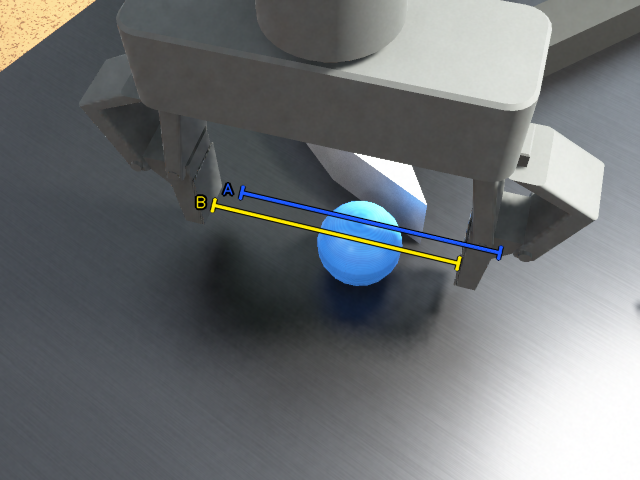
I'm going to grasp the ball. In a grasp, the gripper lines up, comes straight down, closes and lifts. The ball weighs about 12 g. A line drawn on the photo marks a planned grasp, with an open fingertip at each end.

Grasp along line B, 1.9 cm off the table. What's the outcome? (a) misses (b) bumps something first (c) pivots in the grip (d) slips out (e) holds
e

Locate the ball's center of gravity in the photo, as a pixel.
[359, 243]
